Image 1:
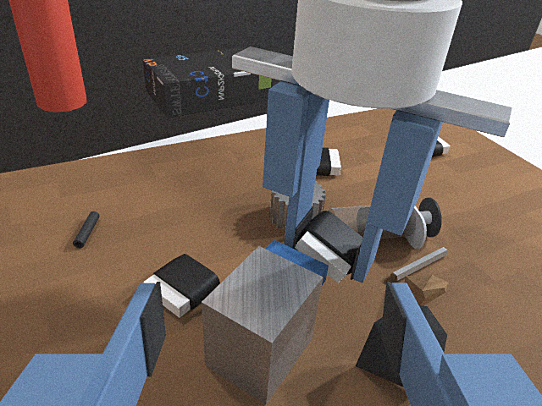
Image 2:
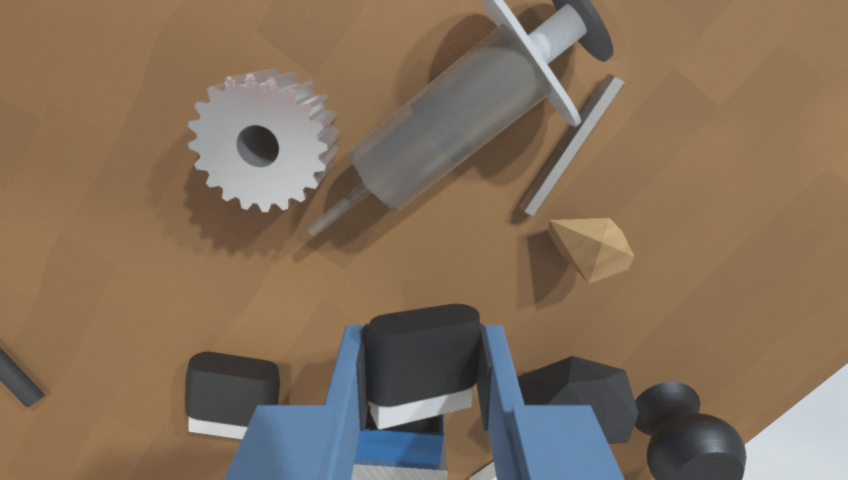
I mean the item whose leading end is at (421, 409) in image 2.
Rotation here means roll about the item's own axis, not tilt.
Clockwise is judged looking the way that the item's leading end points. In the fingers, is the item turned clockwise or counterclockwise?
counterclockwise
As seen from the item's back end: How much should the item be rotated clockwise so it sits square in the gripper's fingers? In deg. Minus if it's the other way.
22
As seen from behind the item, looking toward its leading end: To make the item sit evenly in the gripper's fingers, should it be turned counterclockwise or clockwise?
clockwise
